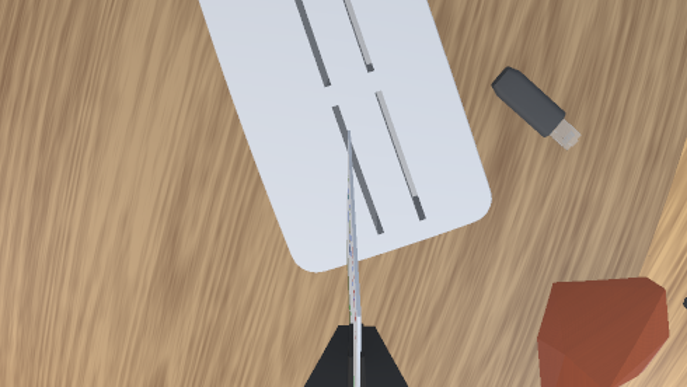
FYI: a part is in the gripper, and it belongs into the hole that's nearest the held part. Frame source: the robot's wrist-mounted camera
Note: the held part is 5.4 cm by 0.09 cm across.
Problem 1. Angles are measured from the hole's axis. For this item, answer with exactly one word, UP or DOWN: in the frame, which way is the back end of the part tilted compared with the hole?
DOWN
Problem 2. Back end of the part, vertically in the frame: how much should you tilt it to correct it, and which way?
16°, up
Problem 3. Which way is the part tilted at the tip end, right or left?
Left
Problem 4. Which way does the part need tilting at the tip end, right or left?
Right
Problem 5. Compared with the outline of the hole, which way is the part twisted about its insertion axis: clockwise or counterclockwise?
It's twisted clockwise.
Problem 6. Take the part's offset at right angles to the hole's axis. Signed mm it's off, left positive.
3 mm
